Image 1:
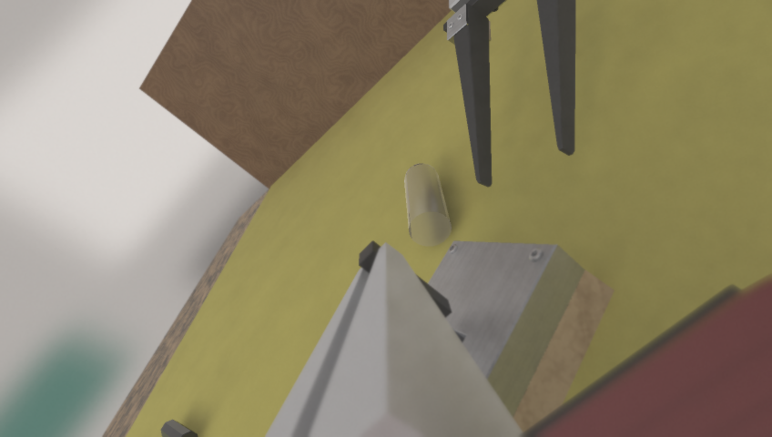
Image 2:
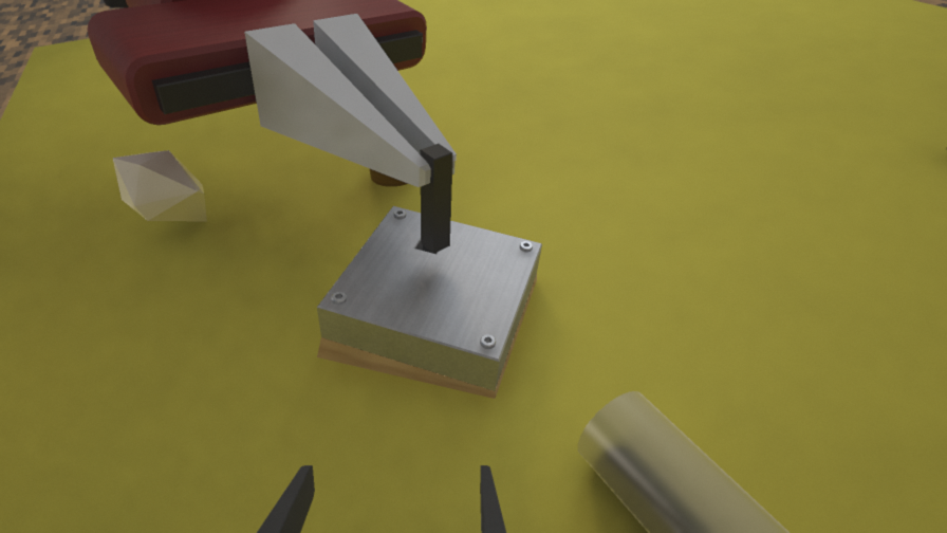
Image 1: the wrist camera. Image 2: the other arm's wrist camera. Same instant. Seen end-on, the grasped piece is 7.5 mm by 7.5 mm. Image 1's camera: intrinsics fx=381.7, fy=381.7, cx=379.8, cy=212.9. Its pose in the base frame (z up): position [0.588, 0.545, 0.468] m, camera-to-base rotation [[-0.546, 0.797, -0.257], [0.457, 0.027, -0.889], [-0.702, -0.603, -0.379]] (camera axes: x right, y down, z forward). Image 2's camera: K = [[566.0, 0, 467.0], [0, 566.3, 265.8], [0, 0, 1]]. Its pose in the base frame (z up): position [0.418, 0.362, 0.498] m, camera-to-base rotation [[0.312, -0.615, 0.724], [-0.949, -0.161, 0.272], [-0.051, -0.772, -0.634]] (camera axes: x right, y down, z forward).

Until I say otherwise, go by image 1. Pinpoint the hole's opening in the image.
(453, 342)
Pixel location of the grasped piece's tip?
(443, 312)
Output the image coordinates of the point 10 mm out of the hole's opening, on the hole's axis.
(433, 328)
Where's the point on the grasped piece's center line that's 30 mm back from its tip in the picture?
(384, 266)
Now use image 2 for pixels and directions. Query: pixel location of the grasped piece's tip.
(435, 245)
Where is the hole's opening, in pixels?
(429, 244)
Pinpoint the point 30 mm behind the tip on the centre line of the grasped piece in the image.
(436, 174)
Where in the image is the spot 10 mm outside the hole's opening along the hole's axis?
(430, 223)
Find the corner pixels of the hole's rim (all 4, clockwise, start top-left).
(423, 234), (443, 240), (436, 253), (414, 248)
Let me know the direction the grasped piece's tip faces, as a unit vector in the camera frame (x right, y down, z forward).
[-0.05, 0.75, 0.66]
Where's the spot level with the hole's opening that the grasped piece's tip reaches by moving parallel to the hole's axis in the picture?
(434, 259)
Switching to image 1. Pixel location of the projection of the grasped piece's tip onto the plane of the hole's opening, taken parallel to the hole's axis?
(455, 321)
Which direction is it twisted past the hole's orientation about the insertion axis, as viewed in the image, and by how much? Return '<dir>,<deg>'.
clockwise,32.5
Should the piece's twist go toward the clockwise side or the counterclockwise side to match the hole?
counterclockwise
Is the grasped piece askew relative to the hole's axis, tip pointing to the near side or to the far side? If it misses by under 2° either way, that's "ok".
ok
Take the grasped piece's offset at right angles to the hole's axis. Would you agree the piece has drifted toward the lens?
No
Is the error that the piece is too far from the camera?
Yes
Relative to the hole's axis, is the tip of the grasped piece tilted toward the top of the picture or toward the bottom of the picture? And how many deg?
down, 0.7°
